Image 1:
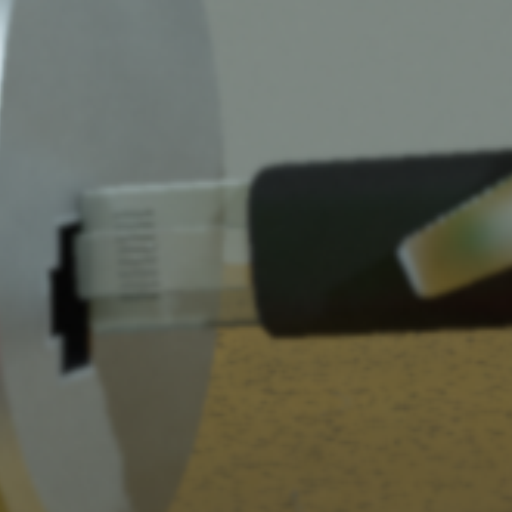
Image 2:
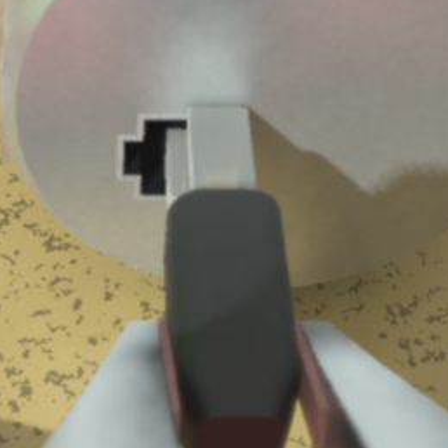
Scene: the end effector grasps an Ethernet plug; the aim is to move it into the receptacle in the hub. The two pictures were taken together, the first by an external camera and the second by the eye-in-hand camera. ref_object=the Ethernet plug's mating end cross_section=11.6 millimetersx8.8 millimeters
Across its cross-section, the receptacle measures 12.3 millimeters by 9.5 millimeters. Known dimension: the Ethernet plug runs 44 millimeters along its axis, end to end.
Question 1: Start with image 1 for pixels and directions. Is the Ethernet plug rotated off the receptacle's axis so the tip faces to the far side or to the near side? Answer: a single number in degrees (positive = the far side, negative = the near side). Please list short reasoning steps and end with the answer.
If it were straight, the Ethernet plug would be seen about 71° from end-on
It's seen about 70° from end-on
Its tail end leans 71 - 70 = 1° to the near side, so its tip points to the far side
So: 1

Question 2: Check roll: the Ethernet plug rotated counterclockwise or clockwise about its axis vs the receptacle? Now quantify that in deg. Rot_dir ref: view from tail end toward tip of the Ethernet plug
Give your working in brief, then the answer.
Across its tip, its midline runs from [92, 191] to [103, 330]
Matched to the receptacle, that would run from [92, 191] to [103, 330]
So it's rolled about 0°
So: 0°

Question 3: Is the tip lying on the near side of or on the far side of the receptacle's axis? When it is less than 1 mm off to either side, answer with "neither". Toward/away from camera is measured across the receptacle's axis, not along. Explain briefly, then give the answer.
Image 1: tip at [98, 260], receptacle at [73, 296]
Image 2: tip at [213, 145], receptacle at [172, 158]
Let g be the gap along the axis, d the offset away from image 1's camera, and s the offset downward in image 1
s ≈ -3.0 mm
In image 1 it looks 2.0 mm out along the axis: 0.94 g + 0.34 d = 2.0
In image 2 it looks 4.9 mm across the axis (right is positive): 0.98 d - 0.2 s = 4.9
Solving: g = 0.5 mm, d = 4.4 mm
So: Far side

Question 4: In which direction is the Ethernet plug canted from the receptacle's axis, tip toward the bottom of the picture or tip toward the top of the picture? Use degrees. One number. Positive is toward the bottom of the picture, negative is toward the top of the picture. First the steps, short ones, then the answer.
Tip at [98, 260]
20 mm back along its center line: [330, 247]
If it were straight, that would be at [331, 262]
The difference has a component of 14.3 px toward the top of the picture
At about 12.31 px/mm, that's 14.3 / 12.31 = 1.2 mm
Its tail end leans asin(1.2 / 20) = 3° that way, so its tip points toward the bottom of the picture
So: 3
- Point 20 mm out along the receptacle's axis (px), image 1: [310, 299]
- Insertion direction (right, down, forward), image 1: [-0.95, 0.00, 0.31]
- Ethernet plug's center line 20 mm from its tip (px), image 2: [223, 266]
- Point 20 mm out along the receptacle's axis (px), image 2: [178, 285]
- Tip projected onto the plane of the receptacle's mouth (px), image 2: [213, 142]
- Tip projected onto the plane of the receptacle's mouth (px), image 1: [92, 260]

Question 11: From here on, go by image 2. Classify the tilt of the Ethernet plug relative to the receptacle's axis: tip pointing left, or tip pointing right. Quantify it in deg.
0°
